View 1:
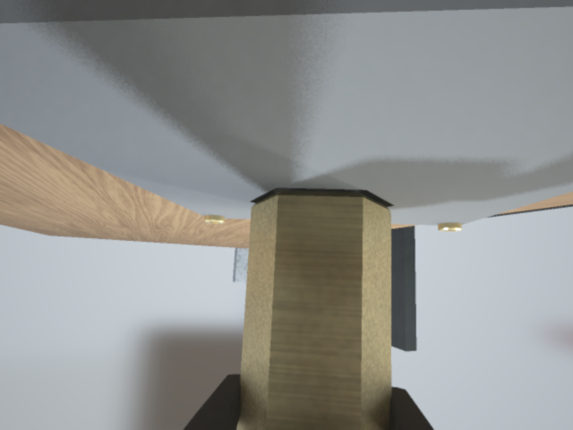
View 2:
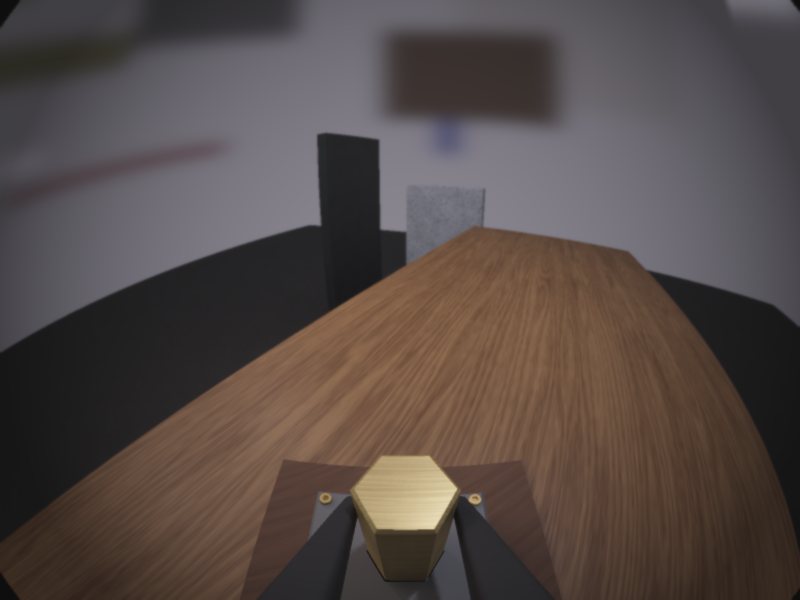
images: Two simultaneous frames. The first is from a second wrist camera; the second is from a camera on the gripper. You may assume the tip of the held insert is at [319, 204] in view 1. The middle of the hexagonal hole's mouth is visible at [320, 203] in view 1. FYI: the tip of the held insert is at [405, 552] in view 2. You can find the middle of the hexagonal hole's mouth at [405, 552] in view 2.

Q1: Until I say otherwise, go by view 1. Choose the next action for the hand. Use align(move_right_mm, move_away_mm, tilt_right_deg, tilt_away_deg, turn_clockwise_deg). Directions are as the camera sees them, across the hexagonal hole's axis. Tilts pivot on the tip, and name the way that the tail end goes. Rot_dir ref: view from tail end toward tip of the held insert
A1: align(0.1, 0.2, 0, 0, 0)
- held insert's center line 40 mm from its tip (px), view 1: [314, 384]
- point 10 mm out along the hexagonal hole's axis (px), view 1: [319, 245]
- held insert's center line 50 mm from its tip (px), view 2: [405, 506]
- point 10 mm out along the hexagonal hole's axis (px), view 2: [405, 545]
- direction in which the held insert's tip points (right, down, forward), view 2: [0.00, 0.91, 0.41]
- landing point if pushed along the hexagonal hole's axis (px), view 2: [405, 552]
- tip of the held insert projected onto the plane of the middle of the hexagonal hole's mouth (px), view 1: [319, 203]

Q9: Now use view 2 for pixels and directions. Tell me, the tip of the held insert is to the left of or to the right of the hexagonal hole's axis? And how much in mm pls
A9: right, 0.1 mm

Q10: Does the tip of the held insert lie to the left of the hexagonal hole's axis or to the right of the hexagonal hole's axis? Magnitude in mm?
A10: right, 0.1 mm
